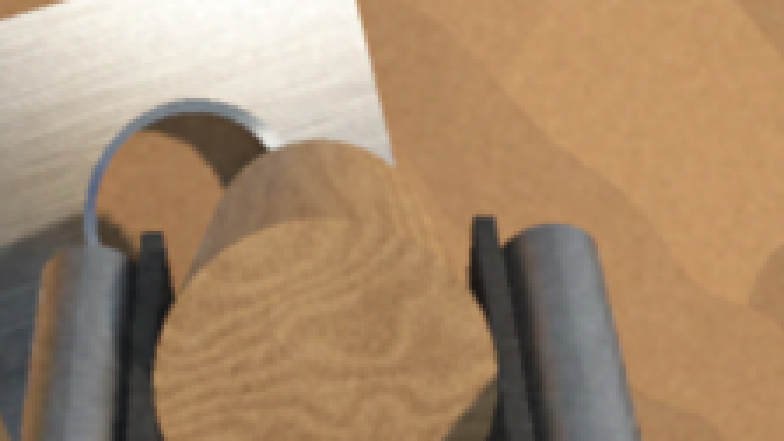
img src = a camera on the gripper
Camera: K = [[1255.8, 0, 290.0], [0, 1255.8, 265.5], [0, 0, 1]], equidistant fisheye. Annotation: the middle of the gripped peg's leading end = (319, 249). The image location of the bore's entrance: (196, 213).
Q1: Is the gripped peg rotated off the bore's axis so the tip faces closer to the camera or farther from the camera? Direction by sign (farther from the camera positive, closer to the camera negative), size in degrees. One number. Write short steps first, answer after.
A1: Tip at (319, 249)
50 mm back along its center line: (324, 361)
If it were straight, that would be at (531, 331)
The difference has a component of 159.4 px closer to the camera
At about 9.75 px/mm, that's 159.4 / 9.75 = 16.3 mm
Its tail end leans asin(16.3 / 50) = 19° that way, so its tip points farther from the camera
Answer: 19
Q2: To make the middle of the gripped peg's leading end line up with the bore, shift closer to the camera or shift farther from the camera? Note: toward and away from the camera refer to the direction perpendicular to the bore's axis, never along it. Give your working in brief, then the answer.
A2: Tip at (319, 249), bore at (196, 213)
Gap along the axis ≈ 36.2 mm
Pushed straight in, it lands at (228, 214)
Its miss has a component of 30.0 px farther from the camera
Scale that way ≈ 6.24 px/mm
Offset = 30.0 / 6.24 = 4.8 mm
Answer: closer
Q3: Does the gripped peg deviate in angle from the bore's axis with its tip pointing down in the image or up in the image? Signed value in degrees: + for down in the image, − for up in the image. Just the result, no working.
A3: -10
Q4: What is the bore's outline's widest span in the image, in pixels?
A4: 203 px
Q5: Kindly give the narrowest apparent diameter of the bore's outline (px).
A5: 192 px
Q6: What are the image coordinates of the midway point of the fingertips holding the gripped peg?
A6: (321, 295)
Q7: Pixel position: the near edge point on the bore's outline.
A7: (104, 177)
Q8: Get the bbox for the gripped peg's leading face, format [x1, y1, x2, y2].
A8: [209, 139, 429, 354]
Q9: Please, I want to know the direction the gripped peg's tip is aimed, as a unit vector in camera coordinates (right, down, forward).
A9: [0.01, -0.21, 0.98]
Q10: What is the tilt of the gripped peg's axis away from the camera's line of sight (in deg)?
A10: 11°
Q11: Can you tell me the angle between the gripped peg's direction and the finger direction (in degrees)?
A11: 37°
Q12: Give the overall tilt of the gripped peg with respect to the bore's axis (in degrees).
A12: 22°
